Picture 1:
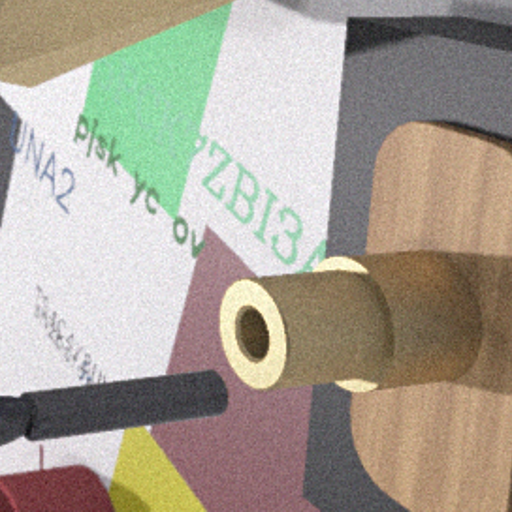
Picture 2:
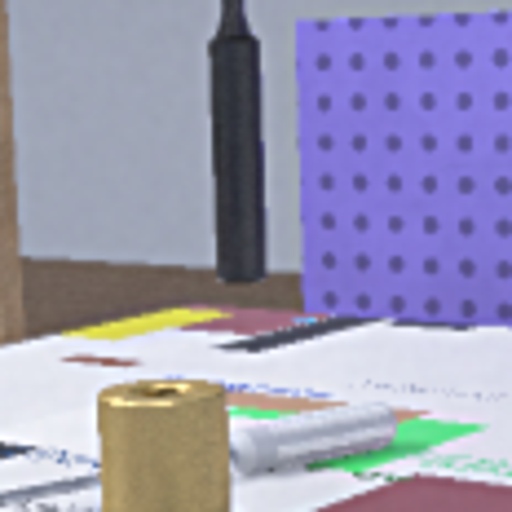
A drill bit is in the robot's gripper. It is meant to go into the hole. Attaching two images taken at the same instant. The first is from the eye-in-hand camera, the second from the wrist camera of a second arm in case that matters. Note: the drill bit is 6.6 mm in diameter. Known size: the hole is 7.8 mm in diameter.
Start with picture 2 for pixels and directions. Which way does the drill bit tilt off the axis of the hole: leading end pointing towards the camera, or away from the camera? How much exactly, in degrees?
away, 0.3°
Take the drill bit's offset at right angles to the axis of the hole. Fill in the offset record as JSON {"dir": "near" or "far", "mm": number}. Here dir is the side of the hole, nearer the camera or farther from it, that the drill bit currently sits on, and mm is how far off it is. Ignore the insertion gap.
{"dir": "near", "mm": 7}
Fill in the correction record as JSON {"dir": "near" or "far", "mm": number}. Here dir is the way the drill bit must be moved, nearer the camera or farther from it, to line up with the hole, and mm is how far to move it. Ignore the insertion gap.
{"dir": "far", "mm": 7}
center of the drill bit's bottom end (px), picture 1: (217,392)
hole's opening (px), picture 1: (251,333)
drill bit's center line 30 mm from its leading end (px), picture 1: (31,416)
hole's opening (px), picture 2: (161,390)
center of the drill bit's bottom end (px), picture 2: (242,281)
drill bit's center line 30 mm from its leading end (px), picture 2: (234,45)
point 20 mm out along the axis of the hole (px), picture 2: (155,240)
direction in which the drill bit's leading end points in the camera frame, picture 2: [0.05, 0.99, 0.15]
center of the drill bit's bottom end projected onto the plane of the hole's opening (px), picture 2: (246,397)
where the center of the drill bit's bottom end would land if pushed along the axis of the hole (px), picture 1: (304,381)
